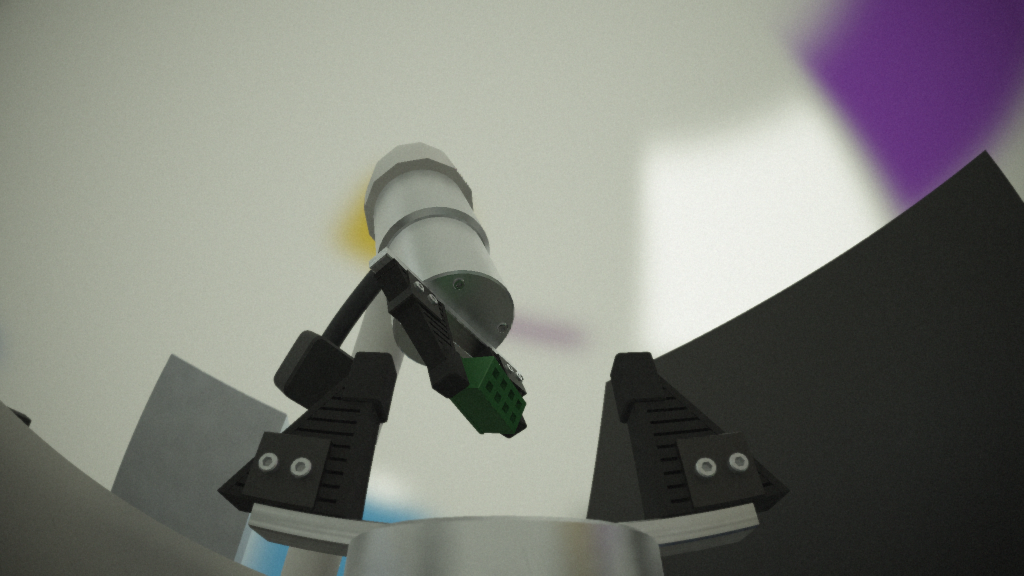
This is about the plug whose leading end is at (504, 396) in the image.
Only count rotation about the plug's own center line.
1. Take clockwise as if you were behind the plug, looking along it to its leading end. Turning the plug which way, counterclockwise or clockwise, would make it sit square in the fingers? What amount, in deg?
14° clockwise
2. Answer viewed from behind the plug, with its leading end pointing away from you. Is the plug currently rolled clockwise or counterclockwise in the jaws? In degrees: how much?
14° counterclockwise
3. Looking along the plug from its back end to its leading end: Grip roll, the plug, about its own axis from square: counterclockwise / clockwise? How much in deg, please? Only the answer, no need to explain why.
14° counterclockwise
